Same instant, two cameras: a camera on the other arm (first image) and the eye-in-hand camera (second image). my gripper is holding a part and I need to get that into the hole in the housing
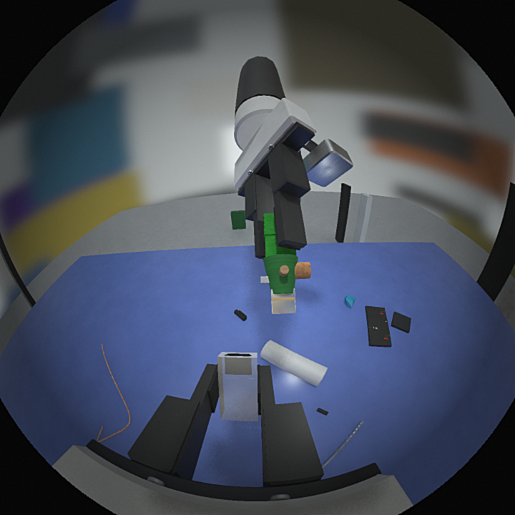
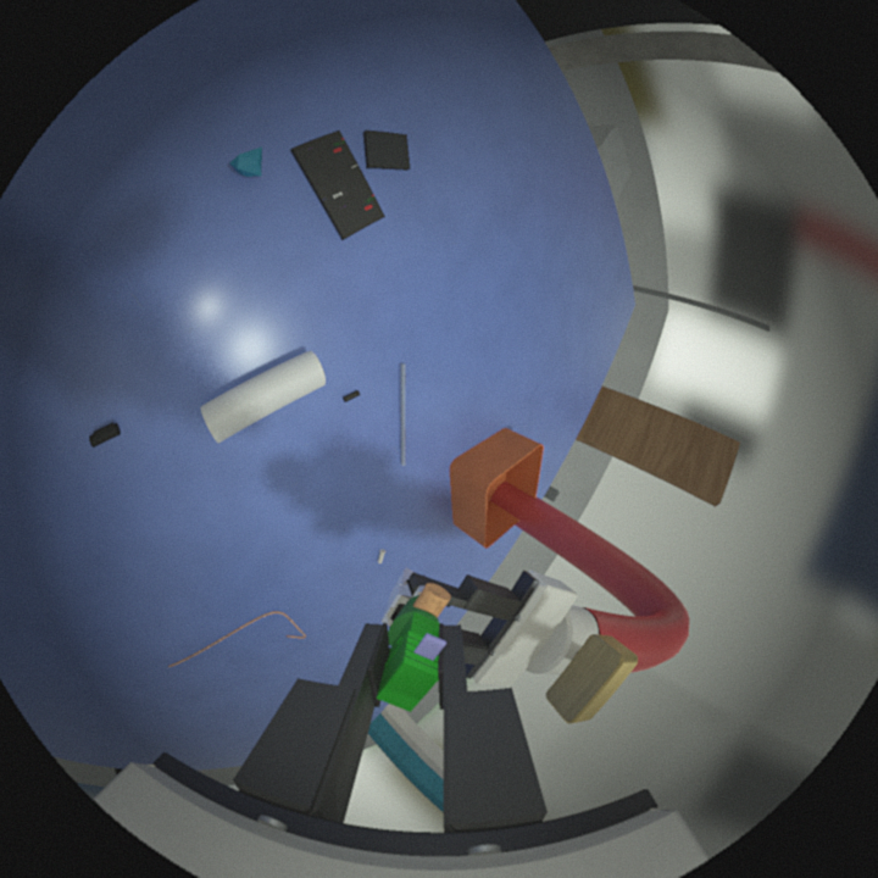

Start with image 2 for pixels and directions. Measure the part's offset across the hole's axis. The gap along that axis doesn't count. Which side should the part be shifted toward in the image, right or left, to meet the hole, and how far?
Left, 9 mm

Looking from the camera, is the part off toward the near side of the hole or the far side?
Near side
